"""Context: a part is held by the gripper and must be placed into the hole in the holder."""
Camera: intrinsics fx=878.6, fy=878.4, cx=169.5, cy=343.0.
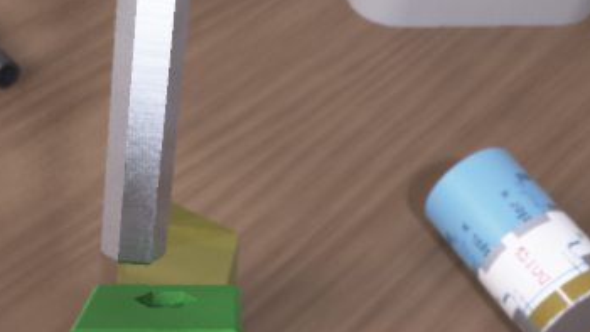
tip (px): (132, 256)
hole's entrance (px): (165, 299)
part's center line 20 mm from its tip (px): (143, 122)
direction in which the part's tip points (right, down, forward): [-0.10, 0.90, 0.42]
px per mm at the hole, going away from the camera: 1.8
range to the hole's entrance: 13.5 cm
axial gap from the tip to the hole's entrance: 7 mm
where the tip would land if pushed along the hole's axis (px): (134, 299)

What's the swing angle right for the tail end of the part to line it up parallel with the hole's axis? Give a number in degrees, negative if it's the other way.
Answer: -6

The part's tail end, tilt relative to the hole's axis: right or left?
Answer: right

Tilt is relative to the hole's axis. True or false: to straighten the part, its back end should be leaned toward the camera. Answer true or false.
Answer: false

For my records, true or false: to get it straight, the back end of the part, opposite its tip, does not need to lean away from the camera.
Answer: False
